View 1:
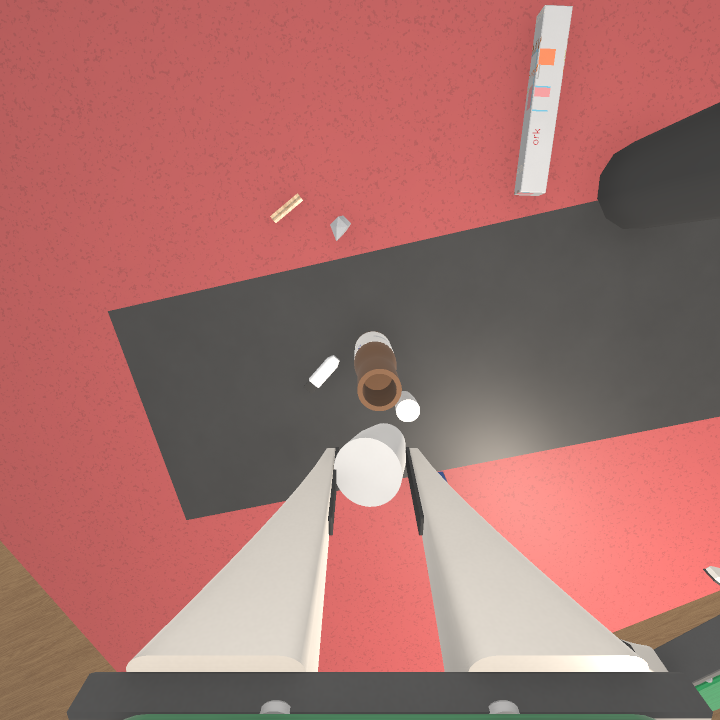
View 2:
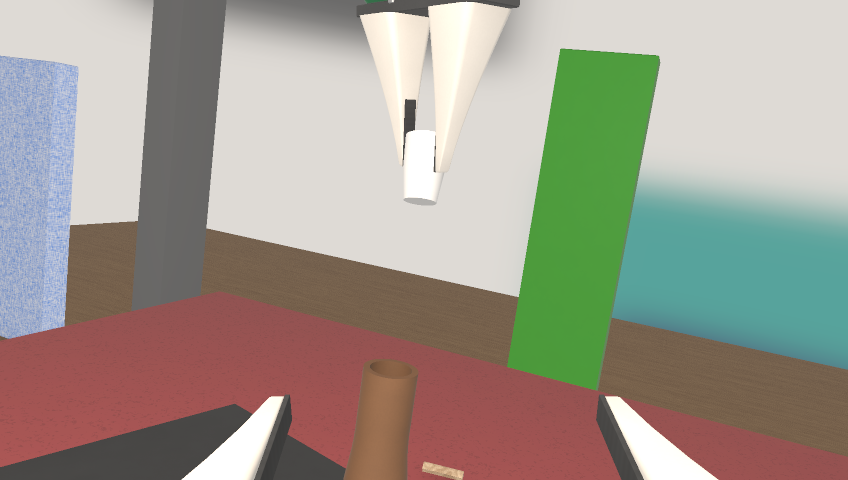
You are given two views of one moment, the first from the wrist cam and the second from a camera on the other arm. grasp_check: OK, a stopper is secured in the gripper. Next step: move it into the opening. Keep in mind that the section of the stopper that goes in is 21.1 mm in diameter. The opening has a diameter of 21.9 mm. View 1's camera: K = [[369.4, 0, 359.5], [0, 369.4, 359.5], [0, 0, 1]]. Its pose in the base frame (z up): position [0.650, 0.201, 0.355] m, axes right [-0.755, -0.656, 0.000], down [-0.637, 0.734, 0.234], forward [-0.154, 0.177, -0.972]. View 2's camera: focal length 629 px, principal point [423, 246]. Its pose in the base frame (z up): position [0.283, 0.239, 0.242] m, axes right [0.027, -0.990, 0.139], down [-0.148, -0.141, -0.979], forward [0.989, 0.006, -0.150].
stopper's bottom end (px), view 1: [384, 443]
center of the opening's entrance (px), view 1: [379, 390]
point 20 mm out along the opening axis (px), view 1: [381, 401]
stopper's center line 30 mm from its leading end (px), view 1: [369, 468]
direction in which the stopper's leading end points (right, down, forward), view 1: [0.23, -0.06, 0.97]
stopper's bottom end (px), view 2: [420, 201]
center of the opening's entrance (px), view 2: [391, 368]
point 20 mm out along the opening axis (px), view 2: [396, 331]
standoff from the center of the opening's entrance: 86.3 mm
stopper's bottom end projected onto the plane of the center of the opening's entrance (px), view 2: [397, 365]
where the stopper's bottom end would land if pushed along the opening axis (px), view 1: [375, 381]
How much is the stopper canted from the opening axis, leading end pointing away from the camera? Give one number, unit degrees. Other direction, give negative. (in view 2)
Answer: -17
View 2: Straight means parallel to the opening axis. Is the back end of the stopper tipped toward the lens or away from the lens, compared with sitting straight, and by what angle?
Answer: Away from the lens, 17°
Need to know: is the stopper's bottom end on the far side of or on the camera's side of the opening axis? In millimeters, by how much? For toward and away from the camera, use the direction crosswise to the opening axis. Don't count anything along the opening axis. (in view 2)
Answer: far side, 5.5 mm
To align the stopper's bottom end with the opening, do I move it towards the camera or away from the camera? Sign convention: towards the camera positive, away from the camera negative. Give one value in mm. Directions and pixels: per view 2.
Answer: 5.5
